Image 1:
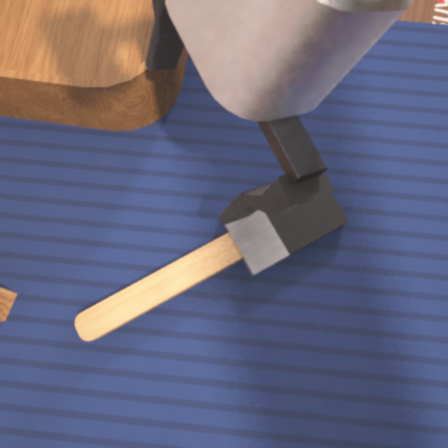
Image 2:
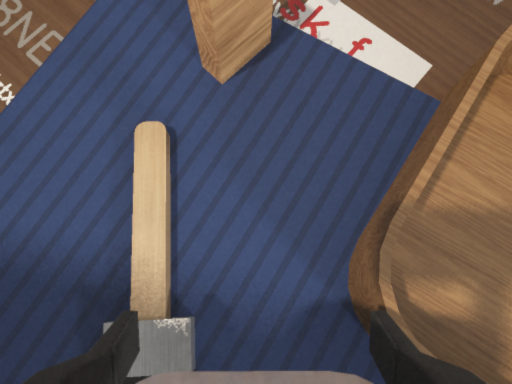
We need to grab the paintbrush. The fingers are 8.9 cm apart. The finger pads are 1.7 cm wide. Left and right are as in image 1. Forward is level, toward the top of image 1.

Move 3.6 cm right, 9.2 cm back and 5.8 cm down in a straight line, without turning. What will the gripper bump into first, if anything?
The paintbrush
